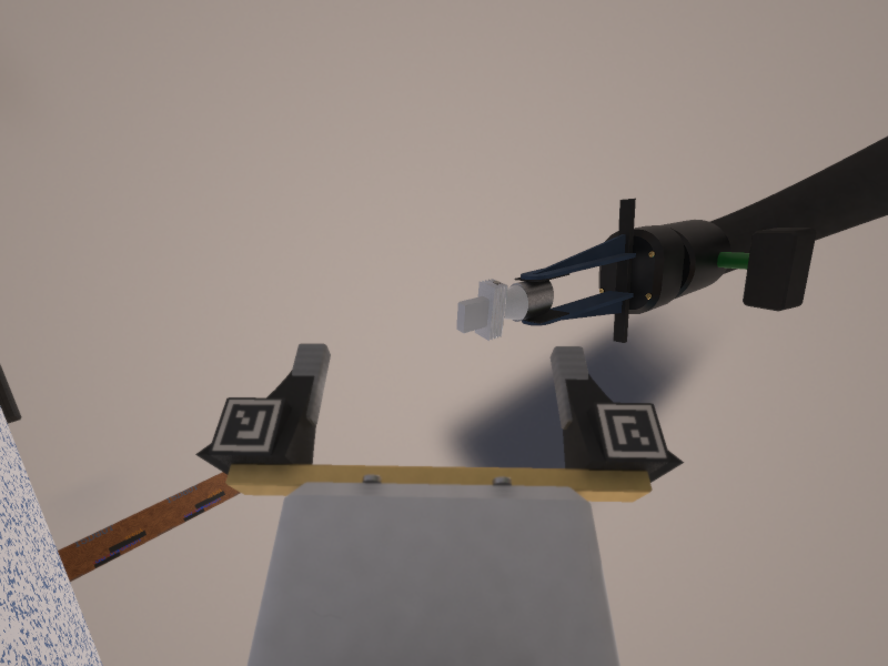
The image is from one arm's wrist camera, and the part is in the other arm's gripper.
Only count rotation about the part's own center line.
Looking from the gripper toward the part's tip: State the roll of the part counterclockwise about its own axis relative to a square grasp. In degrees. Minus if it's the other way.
+12

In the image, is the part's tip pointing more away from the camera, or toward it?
Toward

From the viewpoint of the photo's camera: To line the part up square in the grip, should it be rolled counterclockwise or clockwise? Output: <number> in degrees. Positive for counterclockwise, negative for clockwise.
+12
